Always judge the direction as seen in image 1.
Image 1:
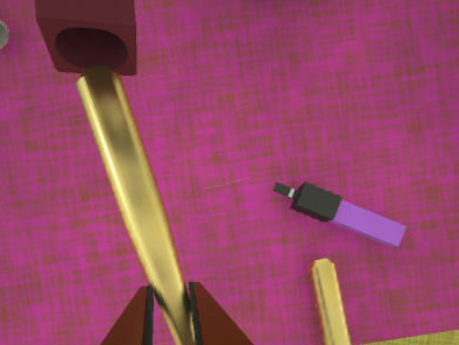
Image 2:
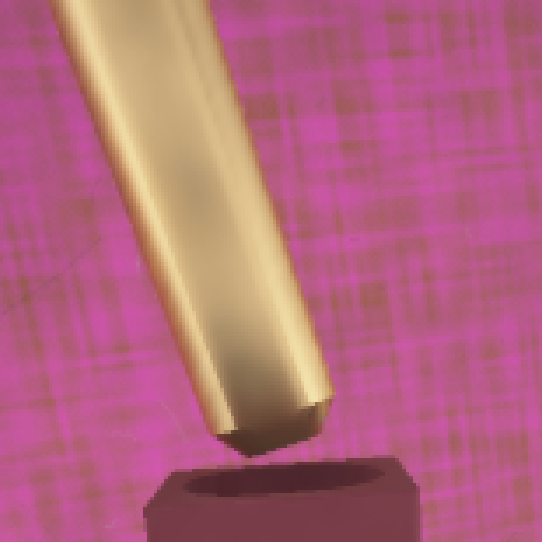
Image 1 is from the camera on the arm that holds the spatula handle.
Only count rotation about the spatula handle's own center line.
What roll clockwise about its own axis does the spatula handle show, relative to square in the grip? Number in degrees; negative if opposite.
+6
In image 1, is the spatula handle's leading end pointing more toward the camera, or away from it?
away
